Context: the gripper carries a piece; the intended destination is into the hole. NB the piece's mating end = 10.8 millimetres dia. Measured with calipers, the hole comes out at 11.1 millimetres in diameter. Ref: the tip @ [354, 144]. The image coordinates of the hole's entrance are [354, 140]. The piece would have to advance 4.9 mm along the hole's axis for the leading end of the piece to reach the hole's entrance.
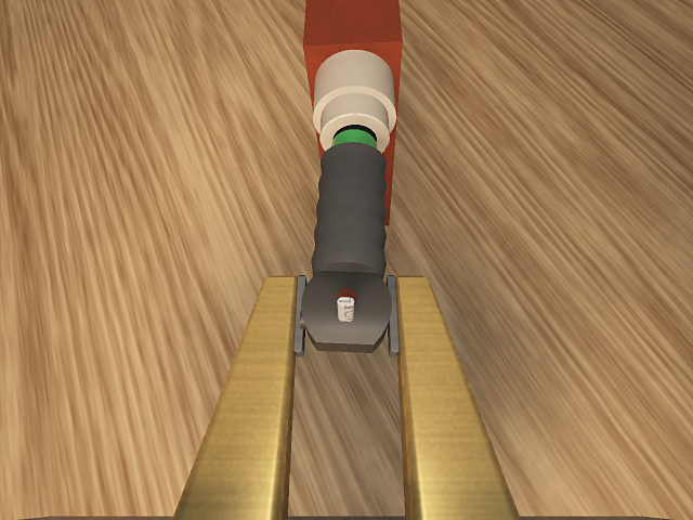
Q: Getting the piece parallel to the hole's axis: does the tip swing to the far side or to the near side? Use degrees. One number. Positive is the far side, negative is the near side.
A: 1
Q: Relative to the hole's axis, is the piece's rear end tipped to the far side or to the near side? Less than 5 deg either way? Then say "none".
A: none
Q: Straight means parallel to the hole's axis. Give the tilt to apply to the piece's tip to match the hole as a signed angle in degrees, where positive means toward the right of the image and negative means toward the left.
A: -3°
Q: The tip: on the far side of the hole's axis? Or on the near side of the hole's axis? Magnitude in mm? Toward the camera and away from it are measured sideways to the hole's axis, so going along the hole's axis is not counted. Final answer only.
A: Near side, 4 mm
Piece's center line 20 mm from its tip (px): [351, 215]
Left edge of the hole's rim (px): [332, 141]
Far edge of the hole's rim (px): [354, 155]
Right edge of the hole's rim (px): [376, 140]
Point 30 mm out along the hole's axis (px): [356, 244]
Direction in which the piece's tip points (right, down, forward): [0.04, -0.89, 0.45]
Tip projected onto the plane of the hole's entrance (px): [354, 129]
